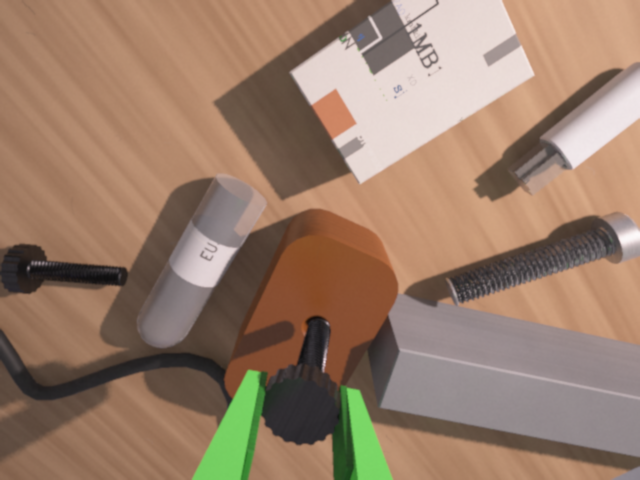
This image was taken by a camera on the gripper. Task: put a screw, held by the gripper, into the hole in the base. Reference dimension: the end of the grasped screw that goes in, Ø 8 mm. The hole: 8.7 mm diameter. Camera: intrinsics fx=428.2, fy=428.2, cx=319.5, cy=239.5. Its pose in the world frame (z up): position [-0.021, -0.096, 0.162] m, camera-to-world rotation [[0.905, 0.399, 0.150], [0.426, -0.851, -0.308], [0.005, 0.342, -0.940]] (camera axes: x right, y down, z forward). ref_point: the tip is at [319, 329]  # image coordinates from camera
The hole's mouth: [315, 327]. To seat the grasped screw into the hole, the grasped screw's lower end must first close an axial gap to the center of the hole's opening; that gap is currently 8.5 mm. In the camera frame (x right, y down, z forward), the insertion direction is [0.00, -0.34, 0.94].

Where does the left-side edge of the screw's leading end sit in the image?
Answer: [307, 328]
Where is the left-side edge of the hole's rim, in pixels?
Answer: [303, 327]
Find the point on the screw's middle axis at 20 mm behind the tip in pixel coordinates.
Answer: [310, 363]
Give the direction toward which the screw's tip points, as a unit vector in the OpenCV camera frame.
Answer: [0.12, -0.29, 0.95]
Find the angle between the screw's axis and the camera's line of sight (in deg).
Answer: 29
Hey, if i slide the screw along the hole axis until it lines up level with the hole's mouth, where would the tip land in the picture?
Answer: [319, 316]
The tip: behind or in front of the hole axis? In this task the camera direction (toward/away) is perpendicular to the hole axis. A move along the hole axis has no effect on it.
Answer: In front
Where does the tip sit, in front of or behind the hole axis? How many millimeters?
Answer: 4.7 mm in front
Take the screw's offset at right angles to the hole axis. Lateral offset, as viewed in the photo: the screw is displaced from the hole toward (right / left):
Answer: Right
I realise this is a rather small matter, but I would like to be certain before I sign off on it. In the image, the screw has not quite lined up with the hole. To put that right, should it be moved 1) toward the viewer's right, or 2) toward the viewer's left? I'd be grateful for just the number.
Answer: 2
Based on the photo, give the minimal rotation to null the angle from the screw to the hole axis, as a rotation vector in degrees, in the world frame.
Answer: [0, 8, 0]
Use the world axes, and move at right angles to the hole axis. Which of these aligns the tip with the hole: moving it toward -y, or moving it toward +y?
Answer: -y
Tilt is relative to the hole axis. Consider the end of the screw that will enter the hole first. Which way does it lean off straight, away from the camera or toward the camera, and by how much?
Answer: Away from the camera, 3°
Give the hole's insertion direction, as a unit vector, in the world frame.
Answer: [0.00, 0.00, -1.00]
